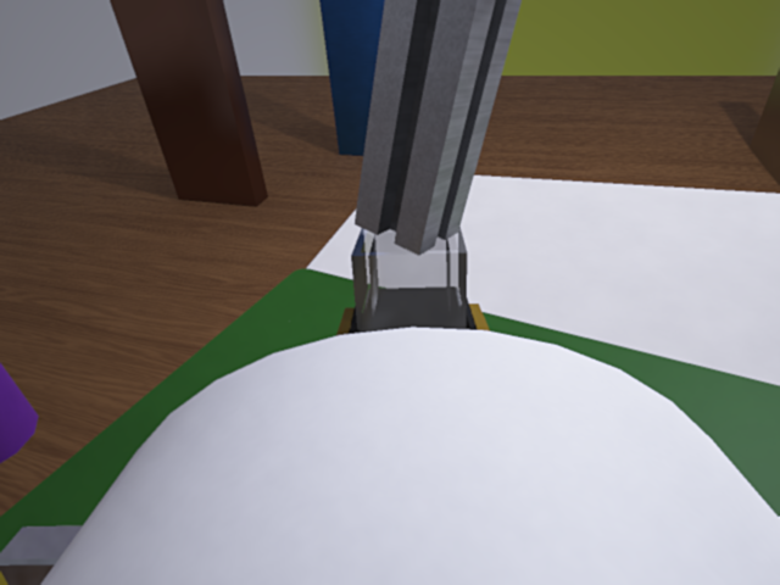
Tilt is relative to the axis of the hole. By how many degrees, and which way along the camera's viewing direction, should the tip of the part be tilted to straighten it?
9° toward the camera

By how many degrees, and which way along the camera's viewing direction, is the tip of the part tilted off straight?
9° away from the camera

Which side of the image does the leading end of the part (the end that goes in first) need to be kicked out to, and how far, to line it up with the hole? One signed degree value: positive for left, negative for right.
-13°

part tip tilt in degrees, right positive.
-13

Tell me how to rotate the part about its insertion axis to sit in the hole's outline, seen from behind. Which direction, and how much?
Counterclockwise, 32 degrees

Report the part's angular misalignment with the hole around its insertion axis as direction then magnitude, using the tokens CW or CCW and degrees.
CW 32

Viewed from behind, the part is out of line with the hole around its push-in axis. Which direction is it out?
Clockwise

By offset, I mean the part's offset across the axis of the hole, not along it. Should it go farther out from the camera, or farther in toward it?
Farther out from the camera, 3 mm.

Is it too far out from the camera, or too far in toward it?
Too far in toward the camera, 3 mm.
